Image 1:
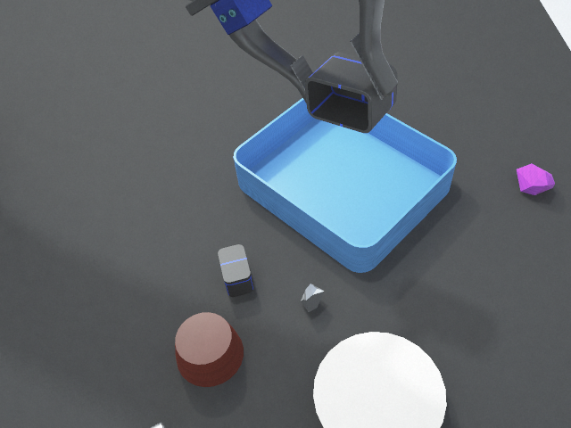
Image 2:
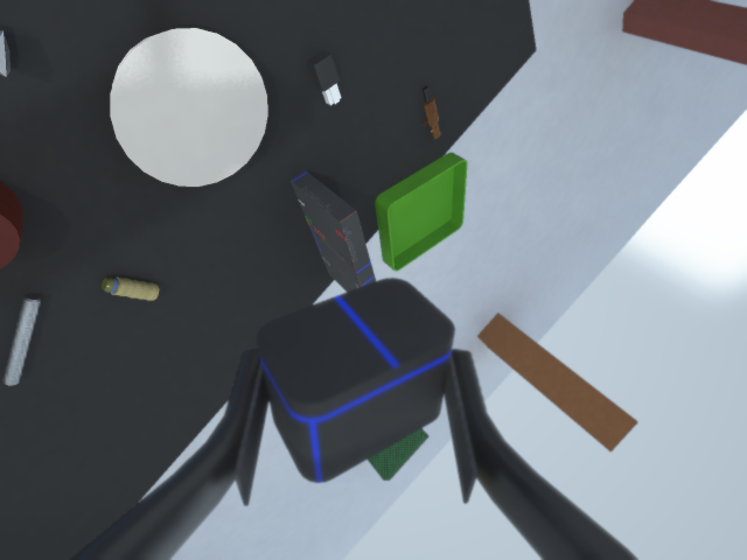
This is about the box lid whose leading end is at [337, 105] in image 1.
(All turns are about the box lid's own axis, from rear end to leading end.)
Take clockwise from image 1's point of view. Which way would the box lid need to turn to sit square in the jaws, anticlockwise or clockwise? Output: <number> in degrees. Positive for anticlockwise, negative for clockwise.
31

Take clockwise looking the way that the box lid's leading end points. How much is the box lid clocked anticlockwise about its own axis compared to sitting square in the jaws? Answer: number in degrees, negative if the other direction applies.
31

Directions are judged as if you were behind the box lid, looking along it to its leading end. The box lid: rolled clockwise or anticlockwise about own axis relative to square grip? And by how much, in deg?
Anticlockwise, 31°

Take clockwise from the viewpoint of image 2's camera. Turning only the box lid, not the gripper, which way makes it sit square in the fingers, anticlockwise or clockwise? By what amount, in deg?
Clockwise, 31°
